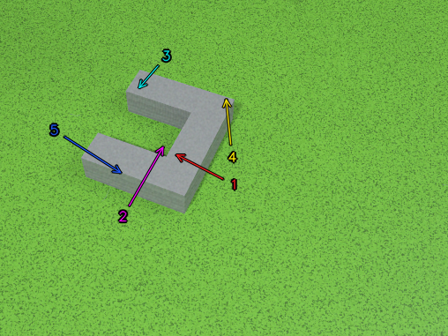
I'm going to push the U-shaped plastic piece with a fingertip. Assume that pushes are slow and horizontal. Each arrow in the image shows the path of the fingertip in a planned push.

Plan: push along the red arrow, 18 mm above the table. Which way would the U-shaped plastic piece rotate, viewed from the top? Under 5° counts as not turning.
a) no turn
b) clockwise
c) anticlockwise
b
